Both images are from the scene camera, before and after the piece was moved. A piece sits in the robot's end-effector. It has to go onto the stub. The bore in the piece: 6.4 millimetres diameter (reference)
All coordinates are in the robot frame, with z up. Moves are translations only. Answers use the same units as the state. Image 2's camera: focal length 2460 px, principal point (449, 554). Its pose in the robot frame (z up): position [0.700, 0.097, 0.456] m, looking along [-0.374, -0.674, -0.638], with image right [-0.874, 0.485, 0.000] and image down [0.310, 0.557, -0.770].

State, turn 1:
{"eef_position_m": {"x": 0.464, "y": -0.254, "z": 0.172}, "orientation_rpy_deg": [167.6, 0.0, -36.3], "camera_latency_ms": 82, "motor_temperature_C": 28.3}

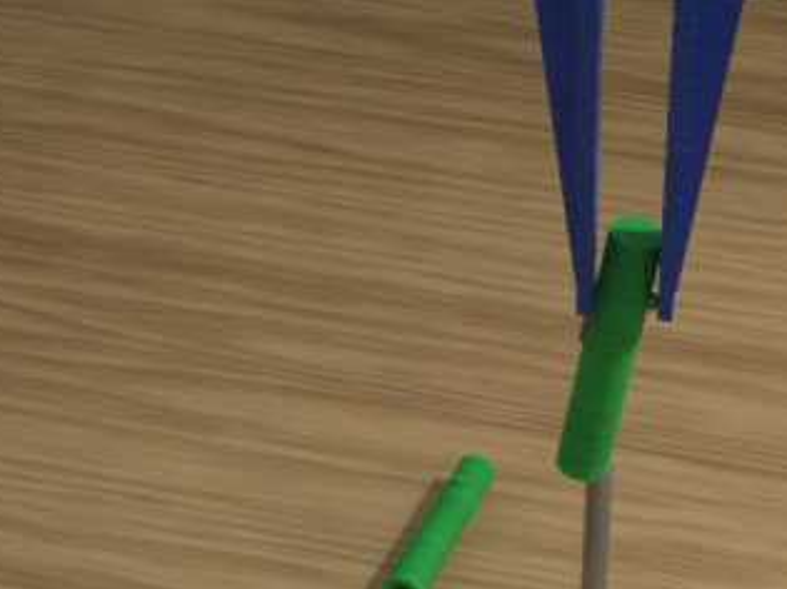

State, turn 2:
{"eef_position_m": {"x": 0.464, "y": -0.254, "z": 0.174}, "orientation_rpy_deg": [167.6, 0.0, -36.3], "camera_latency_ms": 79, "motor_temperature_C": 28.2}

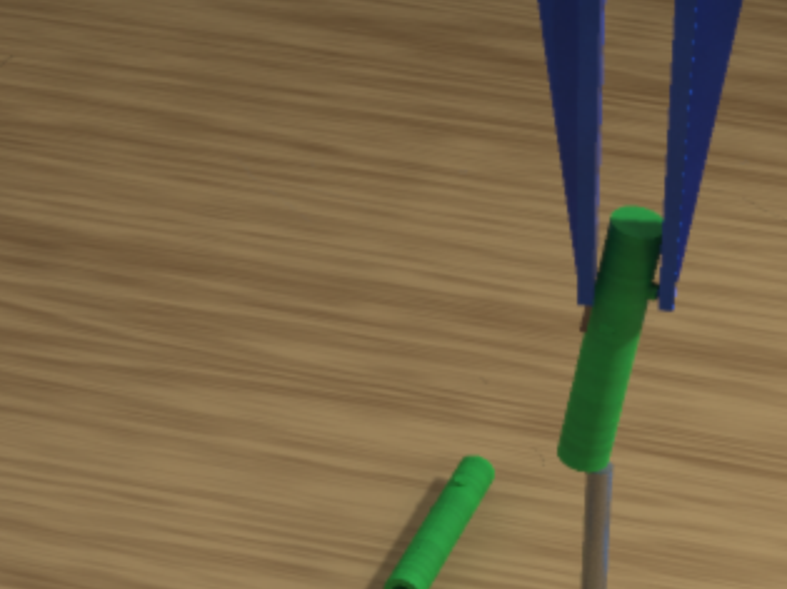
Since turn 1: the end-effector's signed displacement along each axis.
{"x": 0.000, "y": 0.000, "z": 0.002}
